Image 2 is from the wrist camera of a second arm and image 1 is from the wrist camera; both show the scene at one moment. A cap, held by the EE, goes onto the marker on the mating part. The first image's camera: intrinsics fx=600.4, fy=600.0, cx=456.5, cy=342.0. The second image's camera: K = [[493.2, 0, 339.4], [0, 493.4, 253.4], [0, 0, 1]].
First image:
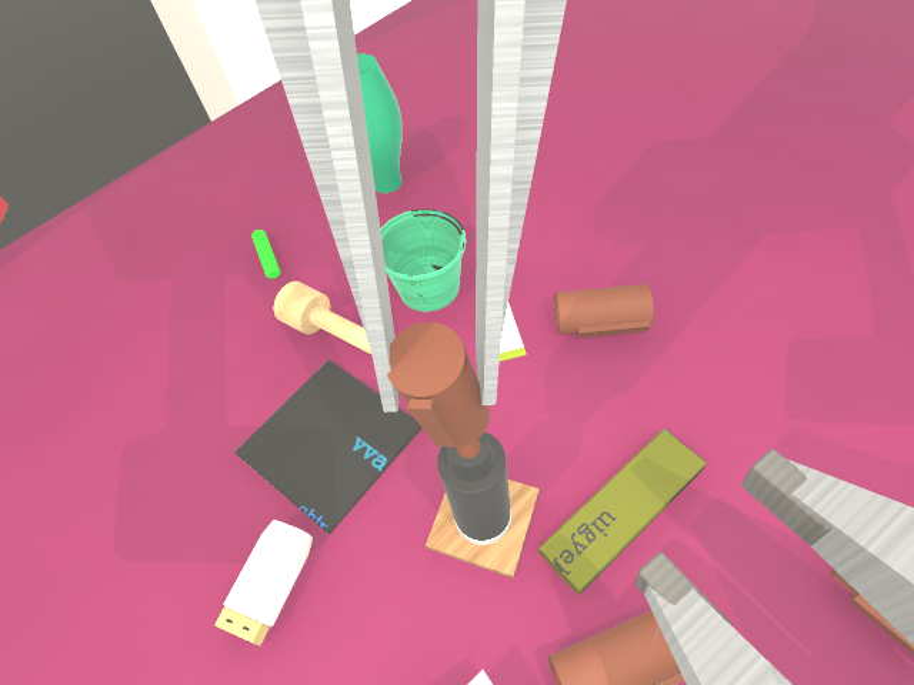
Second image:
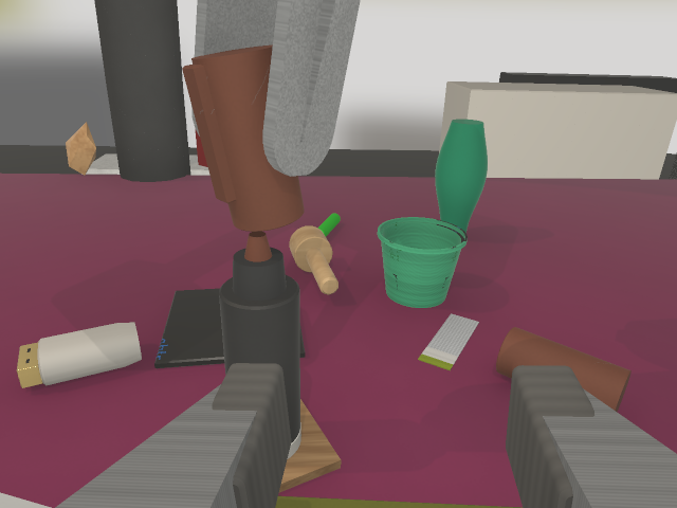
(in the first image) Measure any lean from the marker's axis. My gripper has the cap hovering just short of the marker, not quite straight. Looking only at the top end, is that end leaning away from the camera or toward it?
Toward the camera.
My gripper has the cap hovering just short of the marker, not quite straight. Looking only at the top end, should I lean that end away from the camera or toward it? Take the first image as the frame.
Away from the camera.
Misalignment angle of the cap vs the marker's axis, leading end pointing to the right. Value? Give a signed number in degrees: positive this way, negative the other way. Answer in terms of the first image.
7
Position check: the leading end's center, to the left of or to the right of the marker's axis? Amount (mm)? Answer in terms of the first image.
1.1 mm left
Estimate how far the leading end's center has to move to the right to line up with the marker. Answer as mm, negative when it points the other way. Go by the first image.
1.1
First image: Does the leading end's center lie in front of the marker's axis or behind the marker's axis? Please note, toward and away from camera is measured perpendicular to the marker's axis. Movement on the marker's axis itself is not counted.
Behind
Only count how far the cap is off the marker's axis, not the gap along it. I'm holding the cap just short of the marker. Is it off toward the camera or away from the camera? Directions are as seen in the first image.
It's off away from the camera.
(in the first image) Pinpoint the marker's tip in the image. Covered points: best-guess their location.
[466, 438]
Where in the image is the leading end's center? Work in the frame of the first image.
[457, 415]
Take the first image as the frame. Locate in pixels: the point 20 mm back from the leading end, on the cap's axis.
[442, 389]
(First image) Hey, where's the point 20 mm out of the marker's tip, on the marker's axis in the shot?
[459, 403]
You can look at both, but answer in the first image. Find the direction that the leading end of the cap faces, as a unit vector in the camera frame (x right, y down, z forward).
[0.19, 0.44, 0.88]
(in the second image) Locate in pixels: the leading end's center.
[269, 216]
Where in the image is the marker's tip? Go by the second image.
[257, 234]
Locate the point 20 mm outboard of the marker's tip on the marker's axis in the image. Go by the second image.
[253, 153]
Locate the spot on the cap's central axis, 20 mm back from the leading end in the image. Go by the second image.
[252, 139]
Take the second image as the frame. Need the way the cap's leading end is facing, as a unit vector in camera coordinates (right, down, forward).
[0.13, 0.88, 0.45]
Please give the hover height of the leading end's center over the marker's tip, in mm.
2.5
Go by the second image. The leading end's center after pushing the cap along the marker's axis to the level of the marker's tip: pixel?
[269, 225]
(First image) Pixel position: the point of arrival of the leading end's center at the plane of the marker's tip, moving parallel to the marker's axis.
[458, 420]
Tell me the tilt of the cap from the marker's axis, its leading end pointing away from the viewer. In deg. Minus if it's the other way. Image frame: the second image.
1
